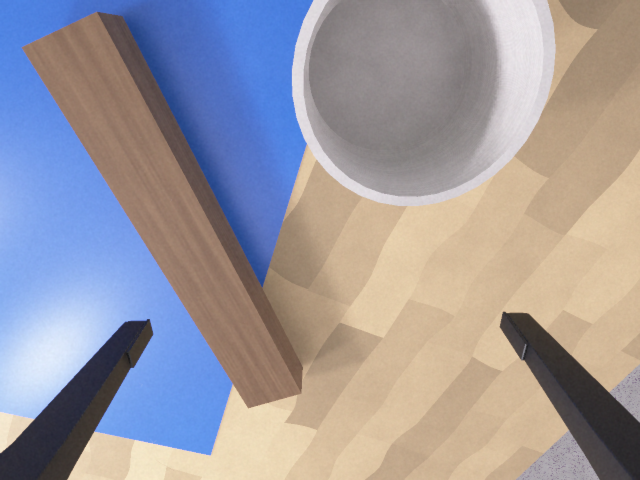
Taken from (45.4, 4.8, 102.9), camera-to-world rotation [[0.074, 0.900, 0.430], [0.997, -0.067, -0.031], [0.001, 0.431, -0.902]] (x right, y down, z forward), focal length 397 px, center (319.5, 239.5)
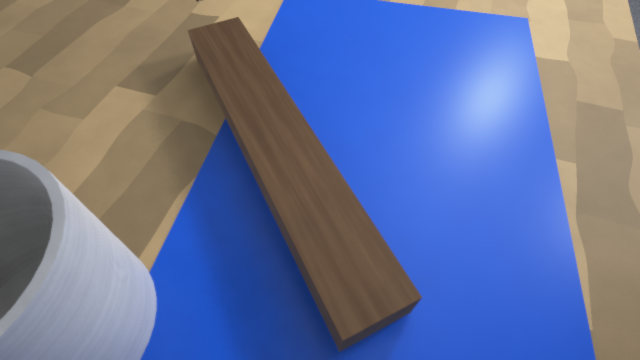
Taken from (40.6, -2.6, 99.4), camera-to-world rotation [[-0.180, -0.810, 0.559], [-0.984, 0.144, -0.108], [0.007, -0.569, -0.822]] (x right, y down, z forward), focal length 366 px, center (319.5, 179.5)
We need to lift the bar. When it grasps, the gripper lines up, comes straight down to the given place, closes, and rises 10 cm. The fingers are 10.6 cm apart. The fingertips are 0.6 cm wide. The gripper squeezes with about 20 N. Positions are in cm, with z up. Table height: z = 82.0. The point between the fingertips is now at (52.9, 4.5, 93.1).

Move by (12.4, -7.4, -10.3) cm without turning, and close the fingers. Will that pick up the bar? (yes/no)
no
